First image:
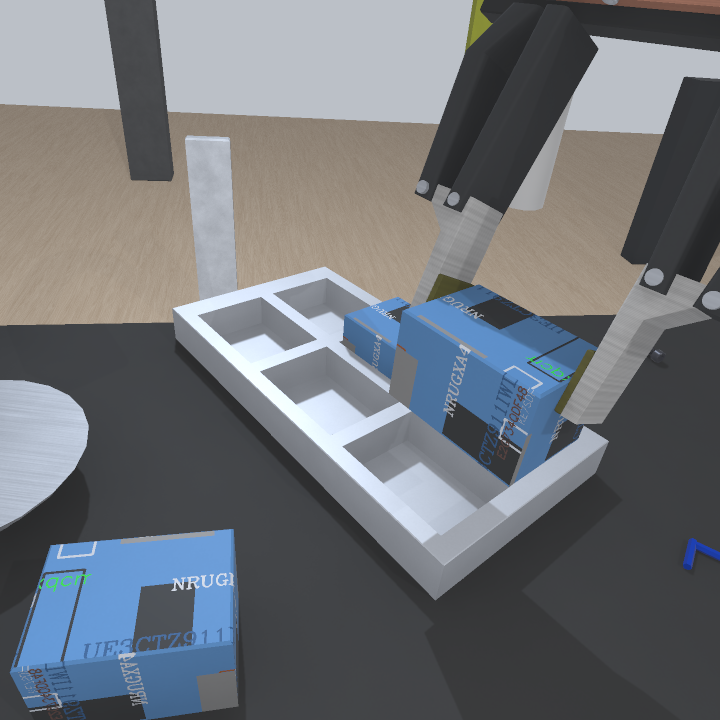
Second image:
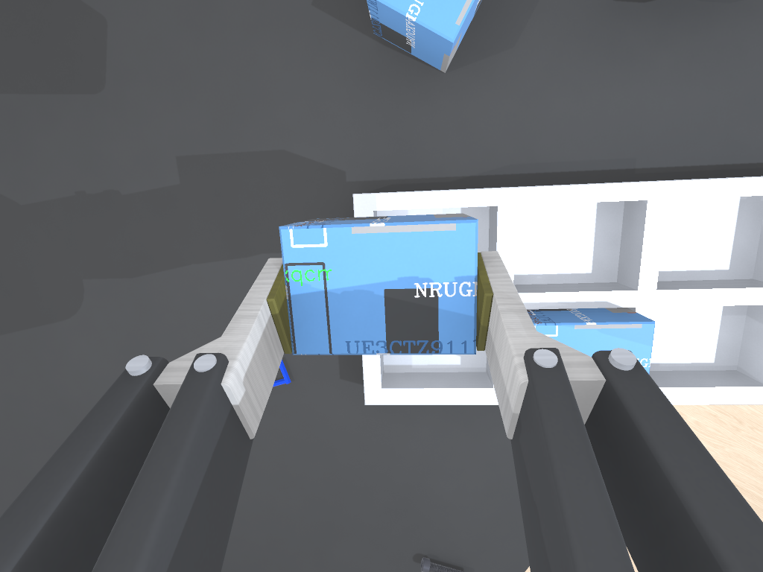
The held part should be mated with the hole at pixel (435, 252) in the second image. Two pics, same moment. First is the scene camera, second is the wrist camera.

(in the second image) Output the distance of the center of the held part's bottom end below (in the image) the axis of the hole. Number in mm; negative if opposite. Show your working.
Leading end at (388, 268), hole at (435, 252)
Gap along the axis ≈ 40.4 mm
Pushed straight in, it lands at (393, 253)
Its miss has a component of 1.3 px down in the image
Scale that way ≈ 2.04 px/mm
Offset = 1.3 / 2.04 = 0.6 mm
Answer: 0.6

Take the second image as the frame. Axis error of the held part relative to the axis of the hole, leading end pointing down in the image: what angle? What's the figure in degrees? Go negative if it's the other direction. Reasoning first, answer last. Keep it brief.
Leading end at (388, 268)
30 mm back along its center line: (381, 287)
If it were straight, that would be at (383, 285)
The difference has a component of 1.8 px down in the image
At about 3.21 px/mm, that's 1.8 / 3.21 = 0.6 mm
Its rear end leans asin(0.6 / 30) = 1° that way, so its leading end points up in the image
Answer: -1
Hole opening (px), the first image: (424, 465)
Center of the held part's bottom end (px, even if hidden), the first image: (480, 417)
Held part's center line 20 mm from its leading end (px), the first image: (493, 372)
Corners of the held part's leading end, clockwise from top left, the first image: (391, 395), (459, 364), (574, 440), (507, 486)
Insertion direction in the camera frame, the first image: [-0.08, 0.83, 0.56]
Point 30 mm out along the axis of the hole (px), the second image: (440, 262)
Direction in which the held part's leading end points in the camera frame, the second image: [0.09, -0.23, 0.97]
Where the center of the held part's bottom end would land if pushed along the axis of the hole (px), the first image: (460, 495)
